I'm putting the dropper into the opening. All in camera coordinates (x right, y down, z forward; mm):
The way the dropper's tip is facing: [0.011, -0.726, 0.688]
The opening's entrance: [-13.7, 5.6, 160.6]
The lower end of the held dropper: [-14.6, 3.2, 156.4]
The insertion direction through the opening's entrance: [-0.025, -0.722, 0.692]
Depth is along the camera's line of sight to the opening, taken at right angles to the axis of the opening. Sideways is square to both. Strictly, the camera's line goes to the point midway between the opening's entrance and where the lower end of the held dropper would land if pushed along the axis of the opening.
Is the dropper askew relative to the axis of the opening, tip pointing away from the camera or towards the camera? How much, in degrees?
1 deg towards
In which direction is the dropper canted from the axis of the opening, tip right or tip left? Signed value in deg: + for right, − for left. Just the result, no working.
2
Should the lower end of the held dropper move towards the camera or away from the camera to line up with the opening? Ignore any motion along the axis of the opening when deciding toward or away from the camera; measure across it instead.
Away
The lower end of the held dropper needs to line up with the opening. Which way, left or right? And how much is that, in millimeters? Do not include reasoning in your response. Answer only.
1.3 mm right
